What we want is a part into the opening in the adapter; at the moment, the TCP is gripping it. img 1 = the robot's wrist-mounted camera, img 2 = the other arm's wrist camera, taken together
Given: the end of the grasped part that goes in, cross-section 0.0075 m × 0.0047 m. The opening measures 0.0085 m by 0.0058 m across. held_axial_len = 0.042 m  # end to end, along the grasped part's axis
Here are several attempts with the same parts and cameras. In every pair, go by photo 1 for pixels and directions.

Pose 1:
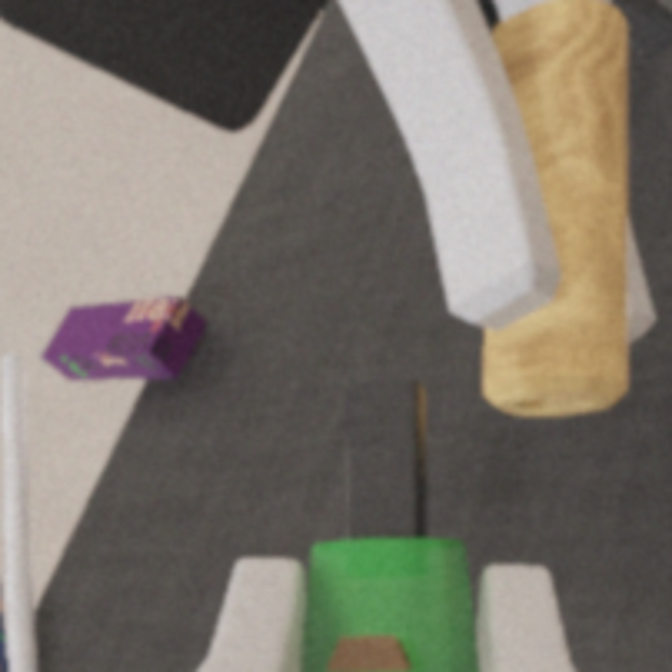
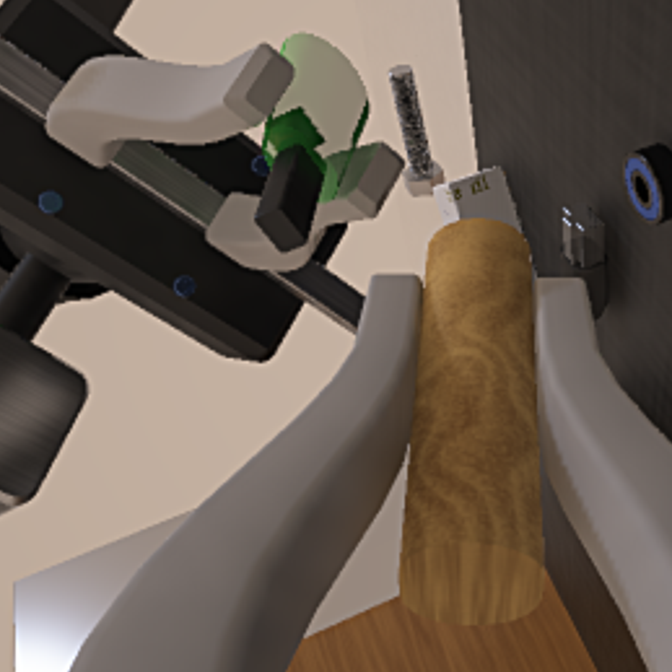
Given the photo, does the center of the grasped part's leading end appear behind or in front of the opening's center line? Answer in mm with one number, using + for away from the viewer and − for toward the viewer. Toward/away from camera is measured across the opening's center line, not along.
-20.7

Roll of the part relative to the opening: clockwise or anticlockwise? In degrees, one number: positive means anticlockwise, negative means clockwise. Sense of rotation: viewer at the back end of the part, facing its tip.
-27.2

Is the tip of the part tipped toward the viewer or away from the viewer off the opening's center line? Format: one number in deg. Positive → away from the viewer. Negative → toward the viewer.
1.7

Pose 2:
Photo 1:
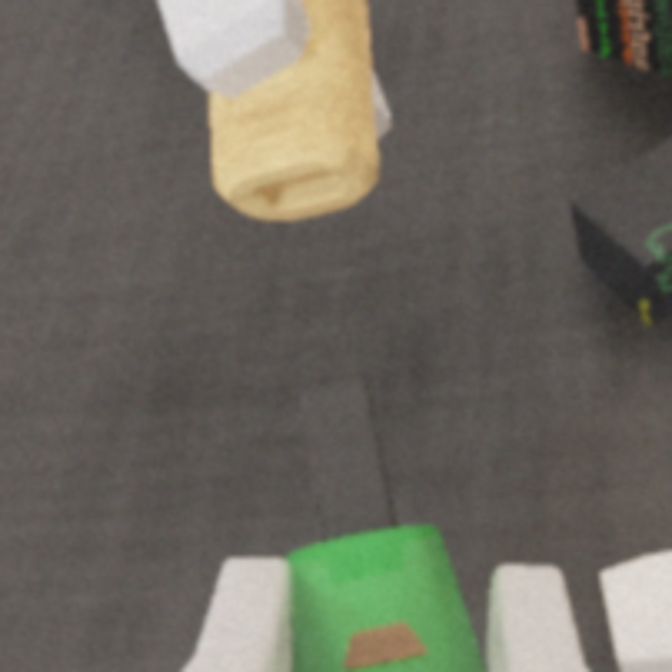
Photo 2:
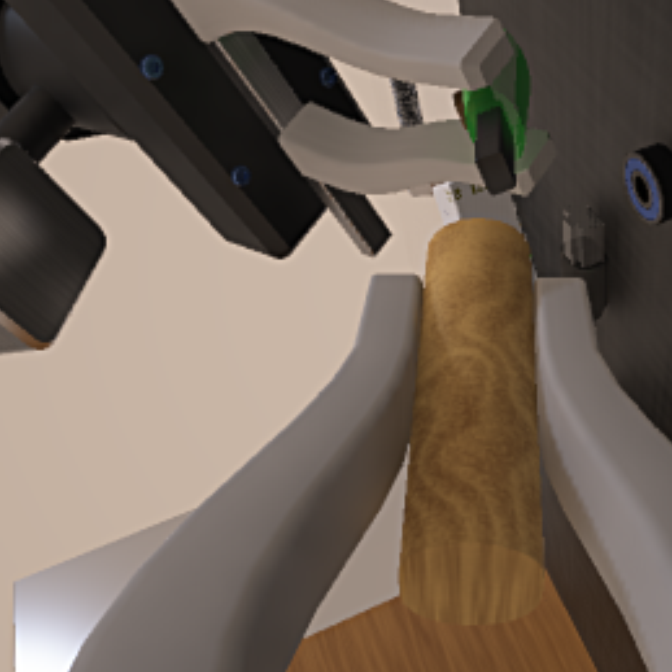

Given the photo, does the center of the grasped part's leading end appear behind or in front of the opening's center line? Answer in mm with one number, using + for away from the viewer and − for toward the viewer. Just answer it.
1.7

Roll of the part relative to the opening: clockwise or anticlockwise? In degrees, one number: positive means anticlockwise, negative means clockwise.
-22.5

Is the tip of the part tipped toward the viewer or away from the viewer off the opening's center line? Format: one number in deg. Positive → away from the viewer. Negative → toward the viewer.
3.4
